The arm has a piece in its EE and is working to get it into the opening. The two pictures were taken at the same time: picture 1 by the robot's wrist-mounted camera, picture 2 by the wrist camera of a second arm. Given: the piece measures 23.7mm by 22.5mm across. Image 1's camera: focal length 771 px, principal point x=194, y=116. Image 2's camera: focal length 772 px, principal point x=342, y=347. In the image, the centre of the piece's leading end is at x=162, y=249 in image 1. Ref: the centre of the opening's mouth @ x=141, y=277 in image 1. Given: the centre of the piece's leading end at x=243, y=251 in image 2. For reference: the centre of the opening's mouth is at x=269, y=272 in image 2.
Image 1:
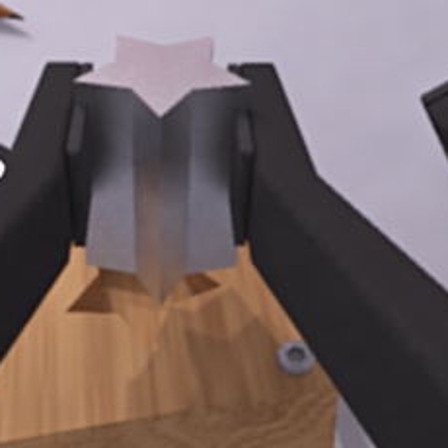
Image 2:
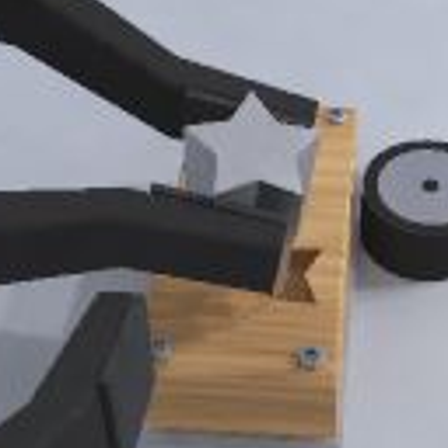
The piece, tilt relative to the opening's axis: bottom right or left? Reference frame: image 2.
left
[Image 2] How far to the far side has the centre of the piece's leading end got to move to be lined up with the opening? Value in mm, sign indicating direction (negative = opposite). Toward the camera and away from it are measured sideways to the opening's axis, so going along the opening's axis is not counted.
4
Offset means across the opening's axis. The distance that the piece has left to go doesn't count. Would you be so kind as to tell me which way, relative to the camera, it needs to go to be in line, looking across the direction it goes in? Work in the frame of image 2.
Away from the camera
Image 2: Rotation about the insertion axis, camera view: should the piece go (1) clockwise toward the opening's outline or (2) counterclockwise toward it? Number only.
2
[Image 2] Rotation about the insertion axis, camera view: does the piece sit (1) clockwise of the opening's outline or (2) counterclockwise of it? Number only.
1
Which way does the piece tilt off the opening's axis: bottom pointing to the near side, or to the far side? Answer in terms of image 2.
far side
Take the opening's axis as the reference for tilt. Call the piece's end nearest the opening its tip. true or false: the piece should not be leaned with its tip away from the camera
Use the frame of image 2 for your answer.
true
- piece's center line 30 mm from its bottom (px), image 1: x=162, y=89
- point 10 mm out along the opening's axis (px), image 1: x=133, y=243
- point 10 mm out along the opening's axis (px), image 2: x=266, y=243
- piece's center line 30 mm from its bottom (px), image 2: x=254, y=159
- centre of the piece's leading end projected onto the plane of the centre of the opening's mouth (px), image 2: x=248, y=287
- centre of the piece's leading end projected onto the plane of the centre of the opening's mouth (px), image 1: x=170, y=292
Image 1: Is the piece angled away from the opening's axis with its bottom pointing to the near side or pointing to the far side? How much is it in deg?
near side, 10 degrees
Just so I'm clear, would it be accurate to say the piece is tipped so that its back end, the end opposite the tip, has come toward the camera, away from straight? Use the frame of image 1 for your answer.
No
